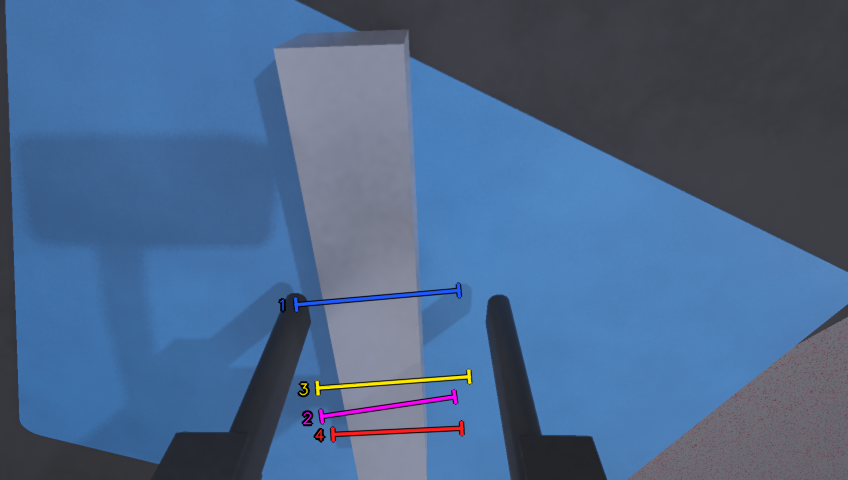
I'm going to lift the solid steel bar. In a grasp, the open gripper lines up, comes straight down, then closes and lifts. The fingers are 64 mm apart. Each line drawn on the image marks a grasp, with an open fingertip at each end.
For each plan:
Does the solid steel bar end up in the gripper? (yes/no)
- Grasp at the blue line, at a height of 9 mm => yes
